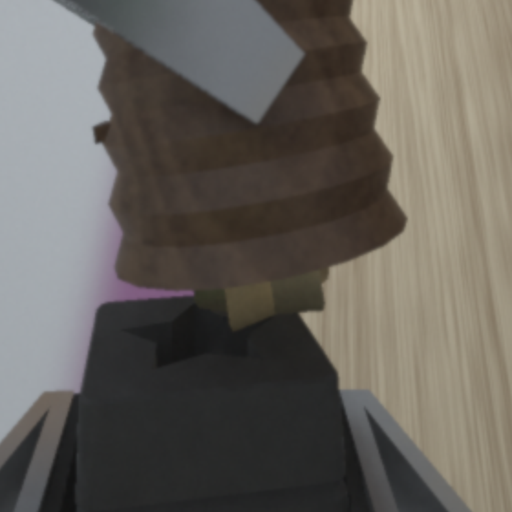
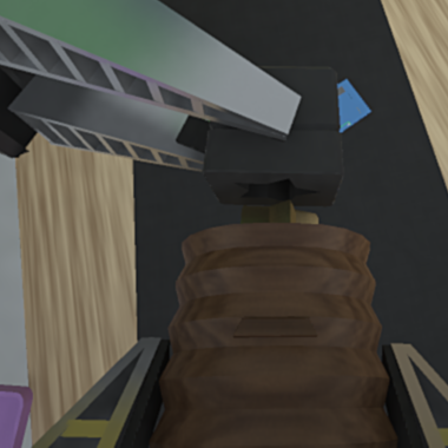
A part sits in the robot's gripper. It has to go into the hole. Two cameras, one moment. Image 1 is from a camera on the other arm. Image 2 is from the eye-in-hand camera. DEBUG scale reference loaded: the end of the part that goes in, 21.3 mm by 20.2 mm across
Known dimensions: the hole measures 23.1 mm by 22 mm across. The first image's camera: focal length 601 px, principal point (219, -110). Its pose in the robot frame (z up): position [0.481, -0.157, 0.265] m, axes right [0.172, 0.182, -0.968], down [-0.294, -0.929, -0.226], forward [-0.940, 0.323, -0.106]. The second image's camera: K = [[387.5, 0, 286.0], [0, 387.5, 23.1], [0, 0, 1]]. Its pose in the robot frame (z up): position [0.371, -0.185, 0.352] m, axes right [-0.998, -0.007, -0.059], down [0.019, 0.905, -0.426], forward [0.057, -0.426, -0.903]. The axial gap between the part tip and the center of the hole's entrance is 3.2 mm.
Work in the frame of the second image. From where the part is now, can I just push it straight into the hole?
Not yet. Tilt the part's rear end 7° away from the camera, pivoting on its tip. Move the part 0.8 mm left and 10.0 mm toward the camera. Then guide it straight in.
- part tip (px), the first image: (268, 300)
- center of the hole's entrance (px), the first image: (201, 333)
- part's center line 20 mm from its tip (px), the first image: (244, 154)
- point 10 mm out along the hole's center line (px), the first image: (199, 254)
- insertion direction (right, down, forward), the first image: [0.03, 0.96, -0.29]
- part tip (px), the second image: (276, 213)
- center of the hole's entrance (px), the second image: (274, 191)
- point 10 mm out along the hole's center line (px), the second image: (272, 235)
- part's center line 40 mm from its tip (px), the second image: (274, 425)
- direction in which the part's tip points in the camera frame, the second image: [-0.01, -0.71, 0.71]
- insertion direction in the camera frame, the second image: [0.02, -0.79, 0.61]
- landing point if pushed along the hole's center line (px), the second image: (277, 201)
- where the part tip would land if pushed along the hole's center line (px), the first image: (269, 326)
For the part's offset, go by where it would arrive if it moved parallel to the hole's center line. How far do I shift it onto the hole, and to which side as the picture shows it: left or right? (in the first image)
9.9 mm to the left
